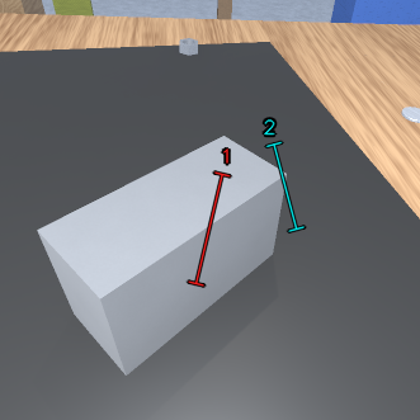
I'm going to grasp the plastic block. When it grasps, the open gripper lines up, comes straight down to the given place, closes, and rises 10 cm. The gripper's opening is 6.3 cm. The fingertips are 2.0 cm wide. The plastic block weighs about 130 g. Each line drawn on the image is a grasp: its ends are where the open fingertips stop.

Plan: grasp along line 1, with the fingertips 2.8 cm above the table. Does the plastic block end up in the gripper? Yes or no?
No
